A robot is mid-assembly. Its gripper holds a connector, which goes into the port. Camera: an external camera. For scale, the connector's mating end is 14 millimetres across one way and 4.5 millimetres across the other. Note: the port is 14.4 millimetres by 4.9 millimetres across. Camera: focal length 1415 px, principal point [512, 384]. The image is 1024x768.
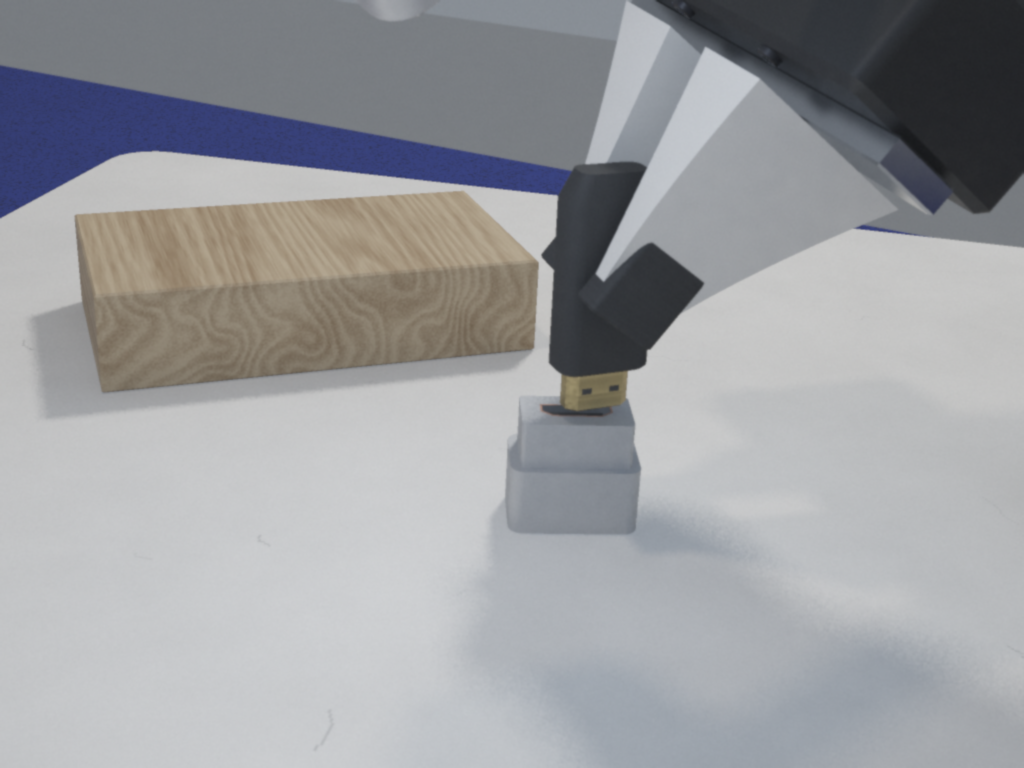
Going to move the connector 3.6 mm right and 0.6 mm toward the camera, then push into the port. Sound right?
No. That move goes the wrong way. Roll the connector 18.4° clockwise, as seen from its back end. Shift the connector 3.6 mm left and 0.6 mm toward the camera. Then guide it straight in.
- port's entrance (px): [576, 410]
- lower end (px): [594, 404]
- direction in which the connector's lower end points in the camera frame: [-0.04, 0.91, 0.41]
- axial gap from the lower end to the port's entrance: 1.5 mm
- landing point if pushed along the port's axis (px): [594, 410]
